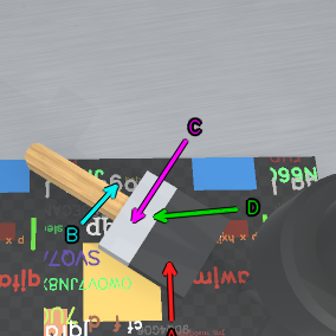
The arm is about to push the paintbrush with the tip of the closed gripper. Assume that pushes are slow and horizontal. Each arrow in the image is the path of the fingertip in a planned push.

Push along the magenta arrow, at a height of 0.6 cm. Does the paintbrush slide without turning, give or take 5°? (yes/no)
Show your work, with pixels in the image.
The push goes from [185, 141] to [133, 220].
In the image, it goes mostly down.
The center of mass is at [135, 217].
The push's line passes through the center of mass.
Pushing down, through the center of mass, slides it with almost no turn.
Answer: yes
